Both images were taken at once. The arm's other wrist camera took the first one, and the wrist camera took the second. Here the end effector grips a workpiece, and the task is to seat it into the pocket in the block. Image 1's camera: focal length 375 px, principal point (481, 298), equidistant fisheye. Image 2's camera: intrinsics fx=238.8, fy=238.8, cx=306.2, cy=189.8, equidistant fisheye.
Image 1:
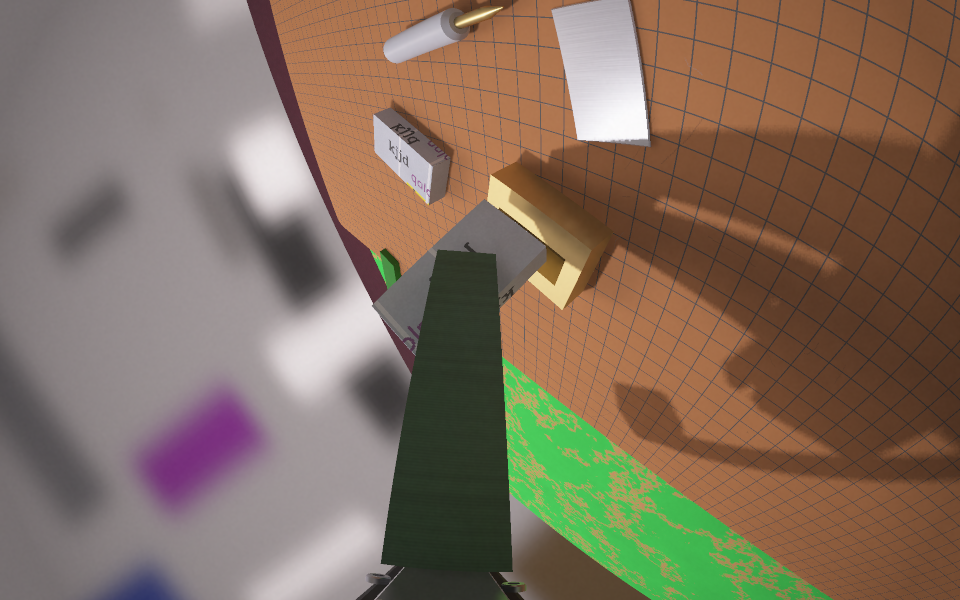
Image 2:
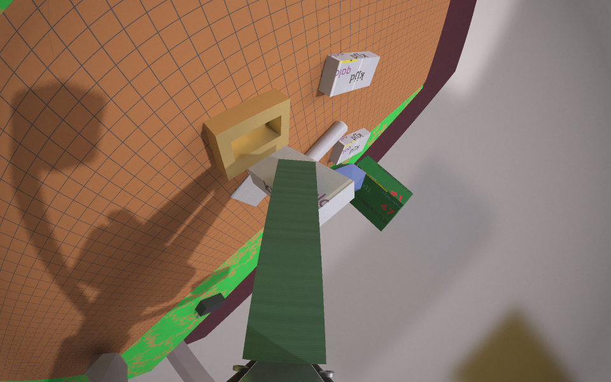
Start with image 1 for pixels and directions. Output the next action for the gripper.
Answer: Tilt the workpiece's rear end 9° toward the top of the picture and 17° nearer to the camera, pivoting on its leading end. Move the workpiece 7.0 mm toward the bottom of the picture and 12.2 mm further from the camera. Then guide it straight in.
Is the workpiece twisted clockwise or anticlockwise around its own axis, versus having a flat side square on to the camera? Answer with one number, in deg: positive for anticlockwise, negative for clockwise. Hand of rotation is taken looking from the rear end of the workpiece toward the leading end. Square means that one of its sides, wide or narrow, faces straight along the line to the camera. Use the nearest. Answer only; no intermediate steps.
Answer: 24
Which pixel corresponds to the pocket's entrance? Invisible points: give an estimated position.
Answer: (527, 246)
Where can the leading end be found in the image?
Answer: (515, 229)
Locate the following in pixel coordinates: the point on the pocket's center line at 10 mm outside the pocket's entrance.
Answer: (508, 259)
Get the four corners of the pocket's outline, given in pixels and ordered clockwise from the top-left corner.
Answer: (499, 207), (565, 259), (554, 285), (494, 235)
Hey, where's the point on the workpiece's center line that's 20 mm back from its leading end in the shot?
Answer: (471, 272)
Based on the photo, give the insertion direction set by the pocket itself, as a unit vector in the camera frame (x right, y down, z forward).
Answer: [0.72, -0.54, 0.42]
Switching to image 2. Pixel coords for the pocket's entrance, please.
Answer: (258, 138)
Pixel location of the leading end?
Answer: (269, 163)
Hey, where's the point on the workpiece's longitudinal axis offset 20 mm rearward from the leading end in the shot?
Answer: (291, 178)
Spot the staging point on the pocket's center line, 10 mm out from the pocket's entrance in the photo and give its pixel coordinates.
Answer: (269, 148)
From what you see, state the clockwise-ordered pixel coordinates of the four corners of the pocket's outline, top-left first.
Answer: (230, 142), (281, 115), (281, 135), (235, 162)
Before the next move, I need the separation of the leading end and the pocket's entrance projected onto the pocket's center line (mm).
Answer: 8.6 mm
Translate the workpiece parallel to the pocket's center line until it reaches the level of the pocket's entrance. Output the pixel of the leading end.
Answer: (260, 154)
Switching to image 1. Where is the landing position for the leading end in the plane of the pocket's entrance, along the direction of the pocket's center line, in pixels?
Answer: (533, 218)
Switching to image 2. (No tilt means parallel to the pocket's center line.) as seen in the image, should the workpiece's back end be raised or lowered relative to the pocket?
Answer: it should be lowered.
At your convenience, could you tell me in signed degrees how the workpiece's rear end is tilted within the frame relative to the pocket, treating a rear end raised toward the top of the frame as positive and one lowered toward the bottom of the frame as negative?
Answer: +8°
